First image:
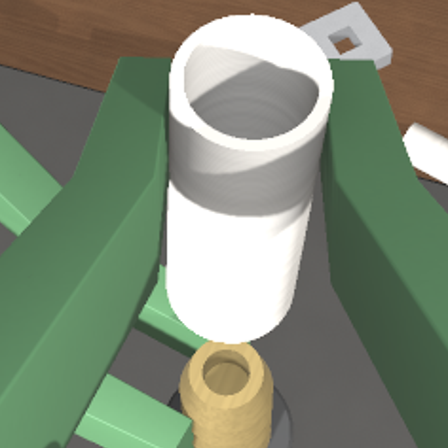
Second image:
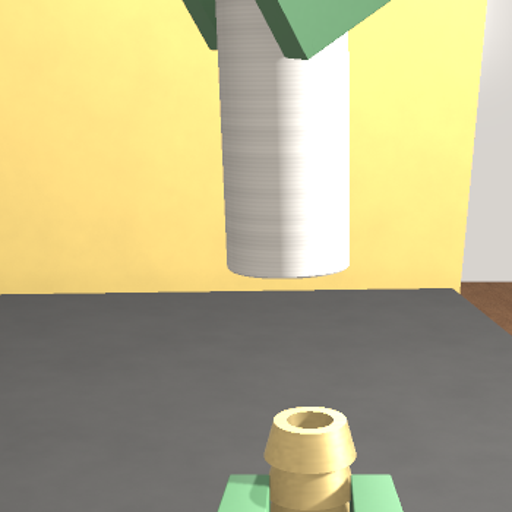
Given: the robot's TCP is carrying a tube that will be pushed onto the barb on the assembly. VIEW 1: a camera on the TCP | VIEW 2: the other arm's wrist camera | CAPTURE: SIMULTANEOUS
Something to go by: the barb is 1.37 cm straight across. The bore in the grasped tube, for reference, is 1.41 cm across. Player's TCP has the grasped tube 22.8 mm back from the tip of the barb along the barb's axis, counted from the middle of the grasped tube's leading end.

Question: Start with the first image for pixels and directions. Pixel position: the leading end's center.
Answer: (230, 283)
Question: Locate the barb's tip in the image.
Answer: (226, 372)
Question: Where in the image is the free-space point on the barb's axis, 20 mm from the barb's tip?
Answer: (225, 313)
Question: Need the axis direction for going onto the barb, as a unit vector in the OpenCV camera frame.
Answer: [0.00, 0.60, 0.80]
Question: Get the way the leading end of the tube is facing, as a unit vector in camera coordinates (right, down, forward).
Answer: [-0.05, 0.60, 0.80]
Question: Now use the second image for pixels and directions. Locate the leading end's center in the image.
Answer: (288, 266)
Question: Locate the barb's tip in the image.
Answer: (310, 419)
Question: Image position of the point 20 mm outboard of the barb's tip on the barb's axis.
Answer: (310, 285)
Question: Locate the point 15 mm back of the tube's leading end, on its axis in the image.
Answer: (285, 154)
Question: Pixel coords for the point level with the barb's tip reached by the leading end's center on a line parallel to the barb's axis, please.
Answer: (289, 422)
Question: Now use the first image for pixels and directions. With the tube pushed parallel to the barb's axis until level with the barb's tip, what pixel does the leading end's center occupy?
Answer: (231, 352)
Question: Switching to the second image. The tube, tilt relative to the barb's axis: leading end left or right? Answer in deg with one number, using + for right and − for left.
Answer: 1
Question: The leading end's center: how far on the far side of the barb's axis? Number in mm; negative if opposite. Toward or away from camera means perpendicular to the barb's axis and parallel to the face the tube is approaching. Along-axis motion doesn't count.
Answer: -1
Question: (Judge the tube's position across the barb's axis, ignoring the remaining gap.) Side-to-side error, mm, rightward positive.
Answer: -3 mm
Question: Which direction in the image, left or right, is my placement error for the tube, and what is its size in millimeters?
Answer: Left, 3 mm
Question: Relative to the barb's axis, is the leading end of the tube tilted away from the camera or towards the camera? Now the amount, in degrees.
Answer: 3° towards
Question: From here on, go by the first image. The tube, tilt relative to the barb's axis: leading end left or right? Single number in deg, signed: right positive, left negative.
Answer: -3
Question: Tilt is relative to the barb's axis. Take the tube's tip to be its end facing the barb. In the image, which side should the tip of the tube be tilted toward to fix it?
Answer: Right
